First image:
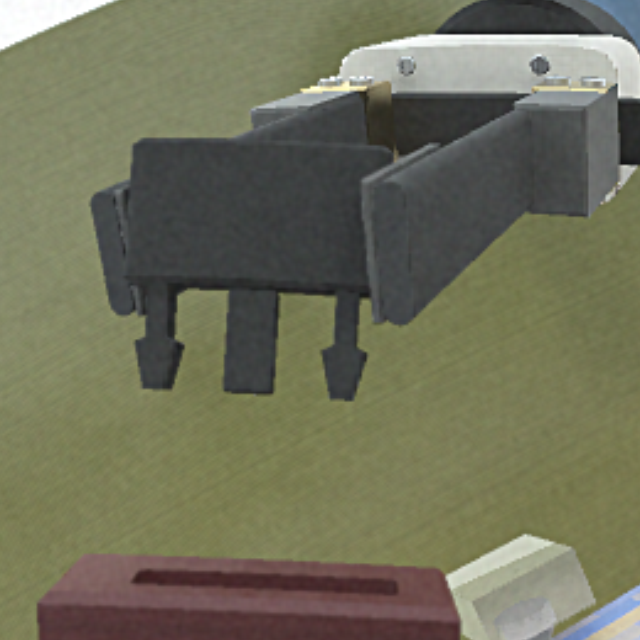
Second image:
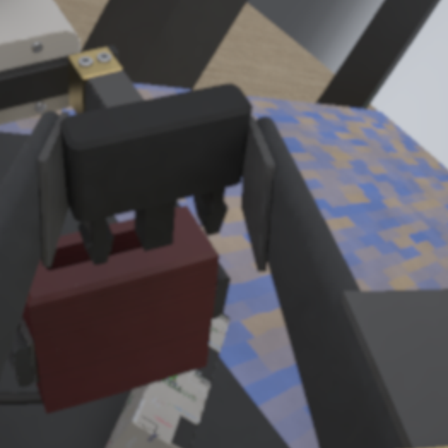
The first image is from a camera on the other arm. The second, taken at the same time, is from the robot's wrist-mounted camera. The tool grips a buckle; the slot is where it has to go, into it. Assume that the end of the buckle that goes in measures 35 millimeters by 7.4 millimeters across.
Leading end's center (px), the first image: [248, 394]
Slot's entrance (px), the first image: [265, 581]
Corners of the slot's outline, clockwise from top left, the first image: [139, 568], [396, 579], [399, 595], [128, 584]
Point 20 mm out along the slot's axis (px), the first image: [268, 433]
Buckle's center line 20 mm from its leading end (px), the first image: [256, 264]
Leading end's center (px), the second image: [153, 238]
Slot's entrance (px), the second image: [105, 246]
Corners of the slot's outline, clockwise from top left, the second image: [39, 251], [159, 222], [170, 240], [47, 271]
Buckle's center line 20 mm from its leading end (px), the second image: [155, 178]
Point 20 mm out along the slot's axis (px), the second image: [103, 191]
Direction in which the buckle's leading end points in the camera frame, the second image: [-0.04, 0.76, 0.65]
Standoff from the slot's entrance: 22.9 mm
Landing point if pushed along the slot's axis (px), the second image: [151, 302]
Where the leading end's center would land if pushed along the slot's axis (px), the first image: [245, 540]
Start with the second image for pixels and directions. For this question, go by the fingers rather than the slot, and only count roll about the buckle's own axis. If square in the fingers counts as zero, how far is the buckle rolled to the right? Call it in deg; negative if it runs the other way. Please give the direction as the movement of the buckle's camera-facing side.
21
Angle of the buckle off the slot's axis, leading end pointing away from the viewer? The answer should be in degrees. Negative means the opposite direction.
6
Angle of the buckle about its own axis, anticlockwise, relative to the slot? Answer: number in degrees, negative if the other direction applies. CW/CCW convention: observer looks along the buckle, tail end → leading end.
-2
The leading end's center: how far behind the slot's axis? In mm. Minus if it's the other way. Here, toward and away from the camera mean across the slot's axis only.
-20.6
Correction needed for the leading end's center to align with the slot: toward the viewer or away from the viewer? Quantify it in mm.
20.6 mm away
